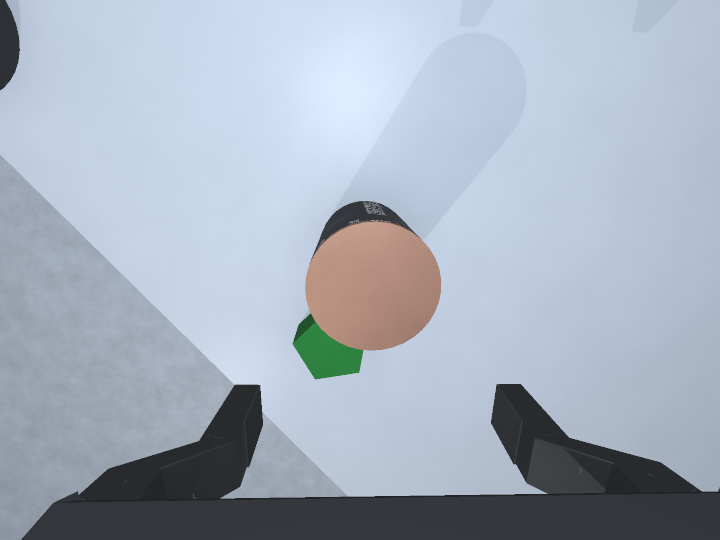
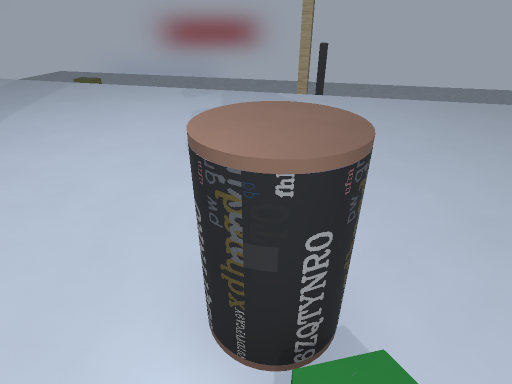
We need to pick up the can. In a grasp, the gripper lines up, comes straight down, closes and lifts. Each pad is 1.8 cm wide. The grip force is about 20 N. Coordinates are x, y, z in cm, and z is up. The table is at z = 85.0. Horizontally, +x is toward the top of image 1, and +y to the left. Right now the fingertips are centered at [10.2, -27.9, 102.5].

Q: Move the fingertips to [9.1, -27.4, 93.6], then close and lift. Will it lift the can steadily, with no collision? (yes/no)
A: no
